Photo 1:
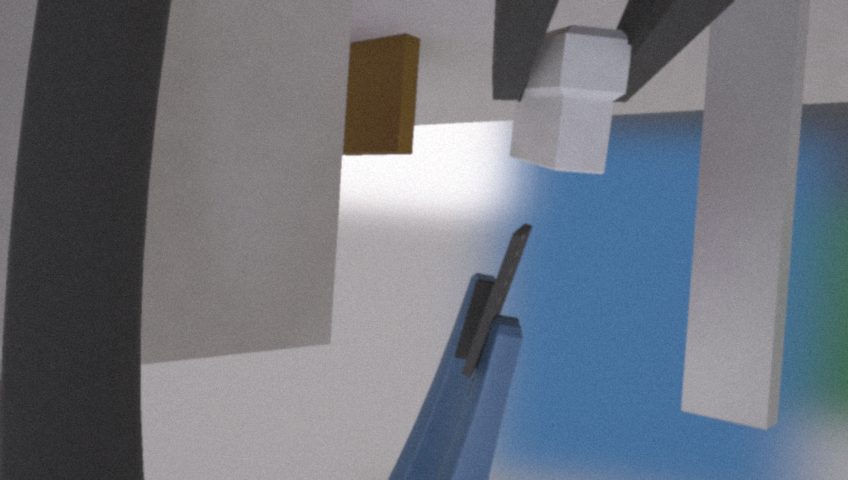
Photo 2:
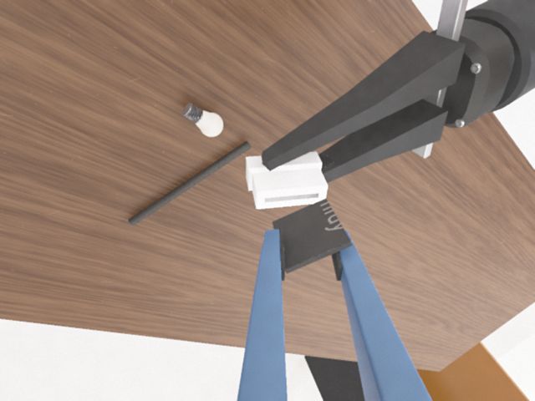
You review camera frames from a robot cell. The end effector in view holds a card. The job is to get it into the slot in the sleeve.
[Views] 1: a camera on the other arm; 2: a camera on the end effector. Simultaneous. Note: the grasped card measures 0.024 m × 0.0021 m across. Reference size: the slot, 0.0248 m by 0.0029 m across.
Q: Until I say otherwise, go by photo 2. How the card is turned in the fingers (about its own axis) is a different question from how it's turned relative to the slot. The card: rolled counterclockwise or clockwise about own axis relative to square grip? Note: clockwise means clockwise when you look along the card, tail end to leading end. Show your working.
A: Across its leading end, its midline runs from (272, 223) to (326, 199)
Square in the fingers, that would run from (270, 213) to (328, 210)
So it's rolled about 24° counterclockwise
Answer: Counterclockwise
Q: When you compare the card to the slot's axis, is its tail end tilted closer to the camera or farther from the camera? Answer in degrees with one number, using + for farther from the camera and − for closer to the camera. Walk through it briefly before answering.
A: Leading end at (299, 211)
30 mm back along its center line: (317, 254)
If it were straight, that would be at (319, 269)
The difference has a component of 12.6 px closer to the camera
At about 1.79 px/mm, that's 12.6 / 1.79 = 7.0 mm
Its tail end leans asin(7.0 / 30) = 13° that way, so its leading end points farther from the camera
Answer: -13
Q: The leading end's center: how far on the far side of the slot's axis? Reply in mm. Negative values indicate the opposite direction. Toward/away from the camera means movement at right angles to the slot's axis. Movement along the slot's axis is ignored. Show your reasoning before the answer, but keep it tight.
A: Photo 2: leading end at (299, 211), slot at (291, 197)
Photo 1: leading end at (523, 228), slot at (552, 164)
Let g be the gap along the axis, d the offset away from photo 2's camera, and s the offset to the right in photo 2
s ≈ 1.2 mm
In photo 2 it looks 6.4 mm out along the axis: 0.67 g + 0.74 d = 6.4
In photo 1 it looks 14.4 mm out along the axis: 1.0 g + 0.06 s = 14.4
Solving: g = 14.3 mm, d = -4.3 mm
Answer: -4.3
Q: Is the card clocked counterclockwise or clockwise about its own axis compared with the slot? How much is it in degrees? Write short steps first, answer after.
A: Across its leading end, its midline runs from (272, 223) to (326, 199)
Matched to the slot, that would run from (270, 213) to (328, 209)
So it's rolled about 23° counterclockwise
Answer: Counterclockwise, 23°
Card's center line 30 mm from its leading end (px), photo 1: (477, 352)
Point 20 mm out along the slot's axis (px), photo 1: (541, 255)
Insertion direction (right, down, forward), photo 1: [0.09, -0.98, -0.18]
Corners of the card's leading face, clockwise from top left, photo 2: (271, 221), (325, 197), (327, 201), (273, 225)
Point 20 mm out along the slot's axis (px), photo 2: (302, 229)
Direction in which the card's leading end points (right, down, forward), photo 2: [-0.12, -0.45, 0.88]
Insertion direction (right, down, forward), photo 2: [-0.16, -0.64, 0.75]
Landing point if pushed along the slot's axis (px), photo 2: (292, 189)
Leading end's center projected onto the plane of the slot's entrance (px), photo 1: (531, 163)
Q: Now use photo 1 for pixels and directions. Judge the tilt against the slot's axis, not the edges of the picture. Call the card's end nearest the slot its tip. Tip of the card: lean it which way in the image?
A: Left
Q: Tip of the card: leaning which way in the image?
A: Right
